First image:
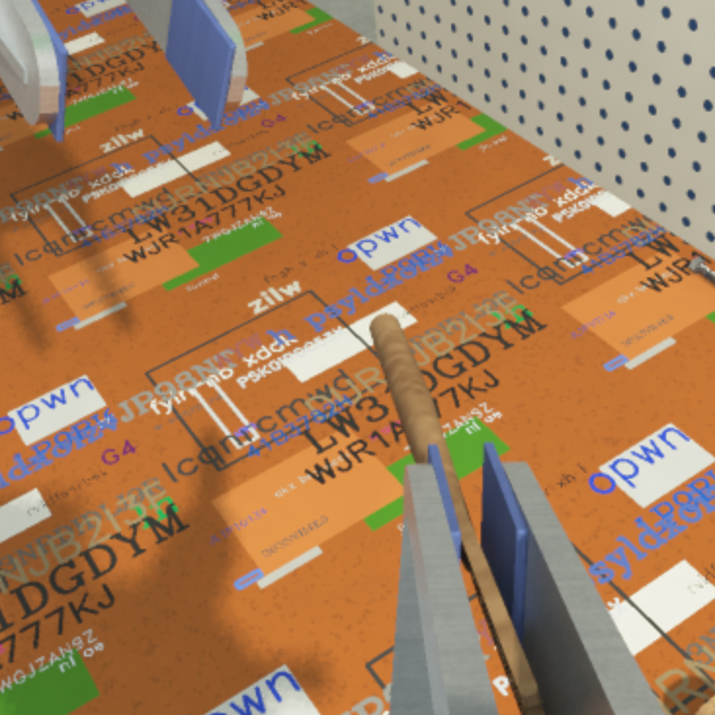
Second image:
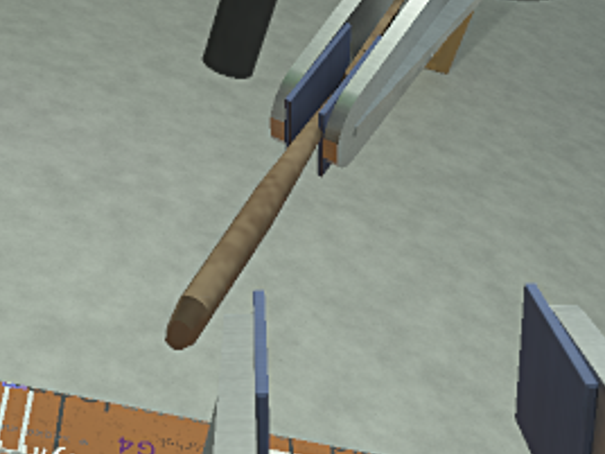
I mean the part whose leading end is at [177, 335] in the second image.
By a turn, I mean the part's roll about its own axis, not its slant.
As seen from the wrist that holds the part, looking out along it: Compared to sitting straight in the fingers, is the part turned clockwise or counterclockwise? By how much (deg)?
counterclockwise, 16 degrees
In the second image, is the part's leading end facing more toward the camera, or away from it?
toward
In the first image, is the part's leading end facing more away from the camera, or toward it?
away
